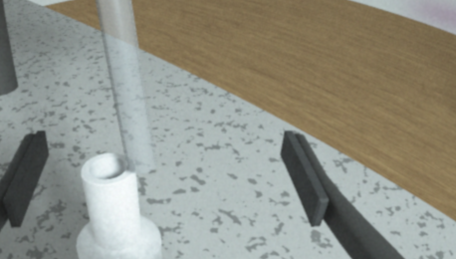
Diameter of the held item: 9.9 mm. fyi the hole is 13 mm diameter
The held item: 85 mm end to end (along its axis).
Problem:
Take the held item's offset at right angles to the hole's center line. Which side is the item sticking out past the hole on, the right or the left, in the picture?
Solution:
right
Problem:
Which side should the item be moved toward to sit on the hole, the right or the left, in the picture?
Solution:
left
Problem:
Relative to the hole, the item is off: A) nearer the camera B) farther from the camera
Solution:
A
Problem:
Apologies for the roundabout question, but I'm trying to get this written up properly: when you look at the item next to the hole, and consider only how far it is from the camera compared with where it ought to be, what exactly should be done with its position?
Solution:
Move it farther from the camera
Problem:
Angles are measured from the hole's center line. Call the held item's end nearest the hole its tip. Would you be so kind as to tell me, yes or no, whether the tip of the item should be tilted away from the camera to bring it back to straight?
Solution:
Yes
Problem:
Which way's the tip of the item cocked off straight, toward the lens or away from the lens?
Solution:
Toward
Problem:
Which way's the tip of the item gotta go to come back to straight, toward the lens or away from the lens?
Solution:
Away
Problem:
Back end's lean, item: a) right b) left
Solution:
b
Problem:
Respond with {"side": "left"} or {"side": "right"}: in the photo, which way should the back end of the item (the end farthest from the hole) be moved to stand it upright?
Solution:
{"side": "right"}
